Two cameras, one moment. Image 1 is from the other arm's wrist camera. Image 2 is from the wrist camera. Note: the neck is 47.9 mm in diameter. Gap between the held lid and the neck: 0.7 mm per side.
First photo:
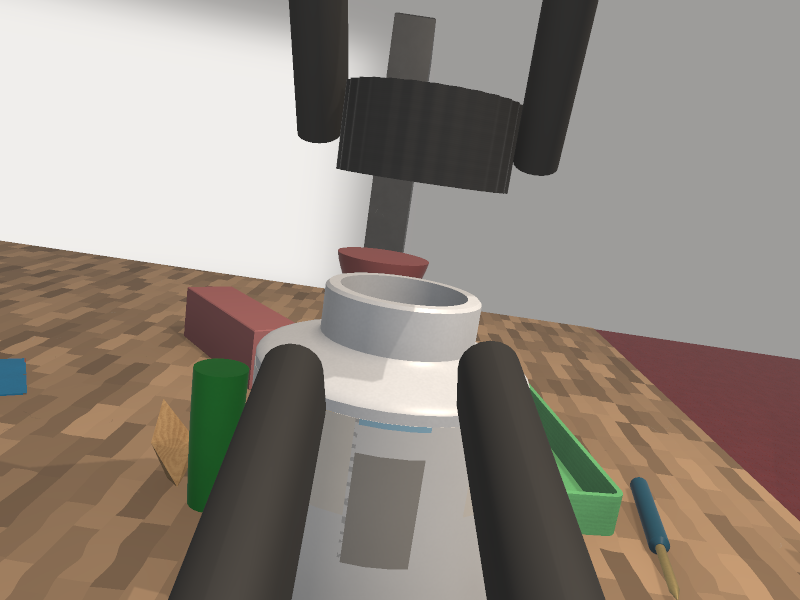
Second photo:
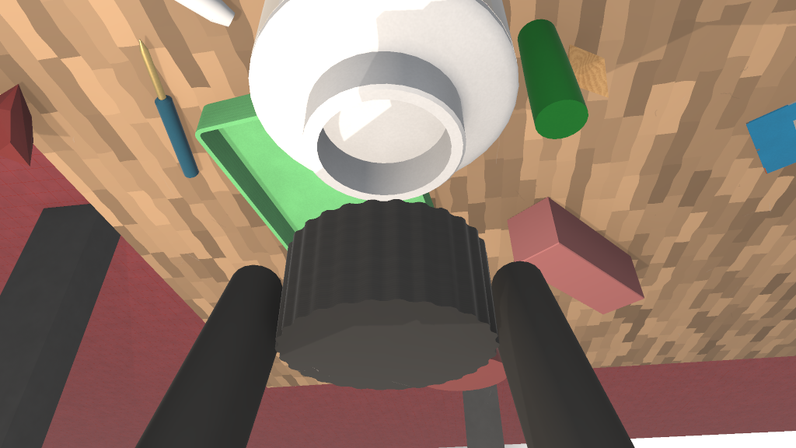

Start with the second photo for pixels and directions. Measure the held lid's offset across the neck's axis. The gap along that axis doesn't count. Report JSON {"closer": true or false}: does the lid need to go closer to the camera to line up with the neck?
{"closer": true}
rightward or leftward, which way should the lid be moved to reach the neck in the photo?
leftward
